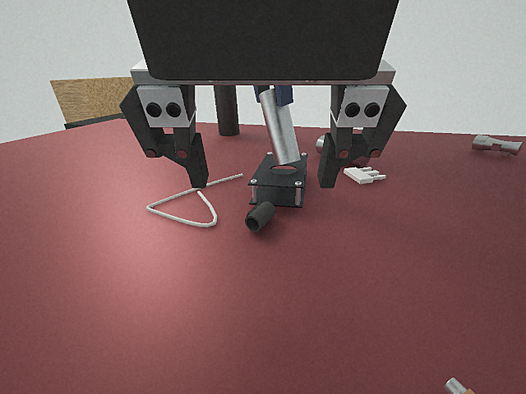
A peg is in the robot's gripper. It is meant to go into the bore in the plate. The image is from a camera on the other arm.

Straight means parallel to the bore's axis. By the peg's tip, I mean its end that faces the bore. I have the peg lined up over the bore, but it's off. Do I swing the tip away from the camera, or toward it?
Away from the camera.

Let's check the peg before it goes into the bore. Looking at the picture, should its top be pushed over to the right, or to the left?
Right

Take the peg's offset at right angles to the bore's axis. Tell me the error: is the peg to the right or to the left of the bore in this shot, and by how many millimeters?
To the right, 5 millimeters

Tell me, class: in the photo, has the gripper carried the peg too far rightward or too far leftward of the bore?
It has carried it too far rightward.

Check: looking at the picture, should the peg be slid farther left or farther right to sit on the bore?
Farther left
